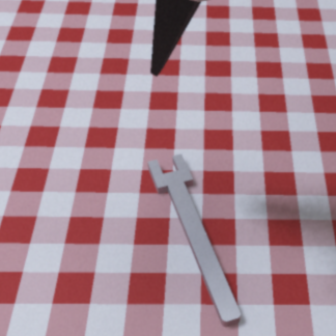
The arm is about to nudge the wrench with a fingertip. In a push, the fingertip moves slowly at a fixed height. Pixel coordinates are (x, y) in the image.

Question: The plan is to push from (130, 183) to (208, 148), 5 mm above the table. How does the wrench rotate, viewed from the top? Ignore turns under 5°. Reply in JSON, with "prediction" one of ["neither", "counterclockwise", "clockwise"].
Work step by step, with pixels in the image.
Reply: In the image, it goes mostly right.
The center of mass is at (191, 225).
The push's line passes above the center of mass.
Pushing right, above the center of mass, turns it clockwise.
Answer: {"prediction": "clockwise"}
